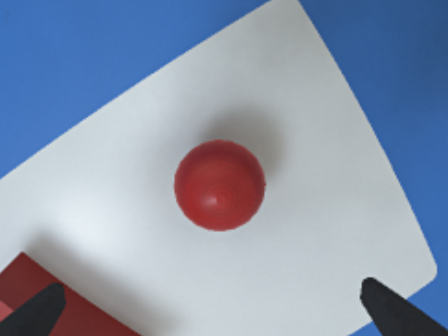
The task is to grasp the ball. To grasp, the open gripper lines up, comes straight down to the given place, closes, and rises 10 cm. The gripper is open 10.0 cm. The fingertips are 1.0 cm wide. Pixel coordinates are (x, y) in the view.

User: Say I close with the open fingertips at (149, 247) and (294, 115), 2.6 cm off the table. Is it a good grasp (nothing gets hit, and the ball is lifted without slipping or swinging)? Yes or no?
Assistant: Yes
